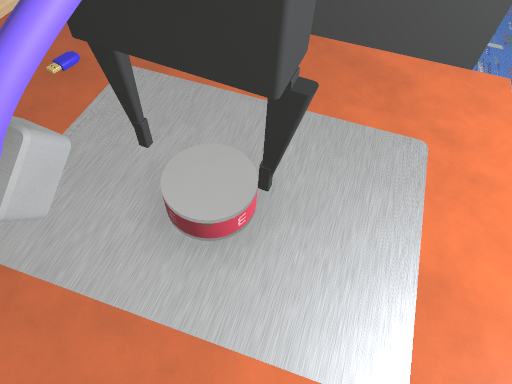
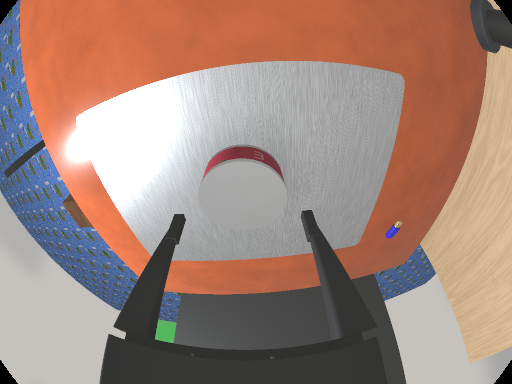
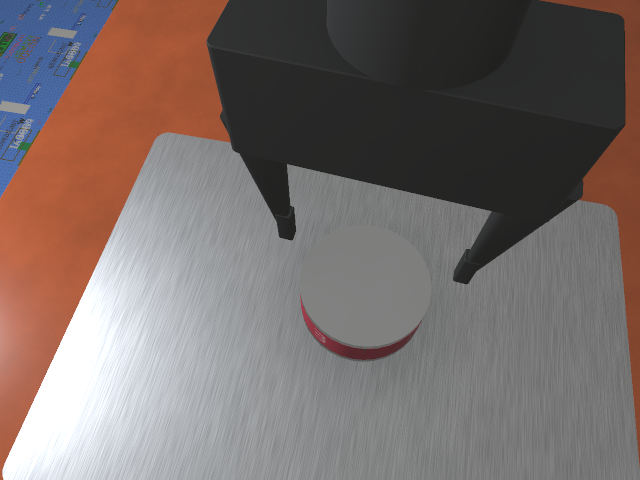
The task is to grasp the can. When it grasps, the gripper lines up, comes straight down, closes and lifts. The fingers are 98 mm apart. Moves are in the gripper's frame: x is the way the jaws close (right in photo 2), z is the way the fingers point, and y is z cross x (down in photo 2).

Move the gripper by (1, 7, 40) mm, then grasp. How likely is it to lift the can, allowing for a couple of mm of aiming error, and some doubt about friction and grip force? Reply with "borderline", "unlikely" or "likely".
likely

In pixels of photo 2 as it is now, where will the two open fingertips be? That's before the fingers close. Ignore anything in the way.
(196, 193) and (292, 190)

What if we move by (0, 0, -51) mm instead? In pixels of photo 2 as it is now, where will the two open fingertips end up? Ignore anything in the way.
(169, 268) and (315, 266)

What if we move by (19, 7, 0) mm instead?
(208, 222) and (320, 218)

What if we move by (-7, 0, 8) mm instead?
(180, 210) and (291, 207)

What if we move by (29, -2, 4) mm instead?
(218, 211) and (332, 207)
